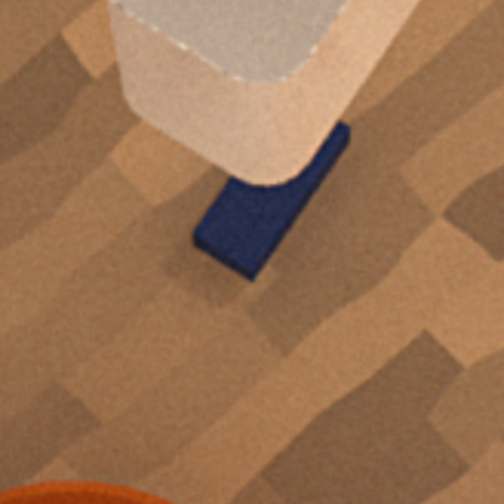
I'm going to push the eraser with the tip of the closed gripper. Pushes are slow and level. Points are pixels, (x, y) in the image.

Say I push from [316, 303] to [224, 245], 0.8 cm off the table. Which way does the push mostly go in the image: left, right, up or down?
left

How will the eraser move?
It slides, and turns clockwise by about 30° (seen from above).
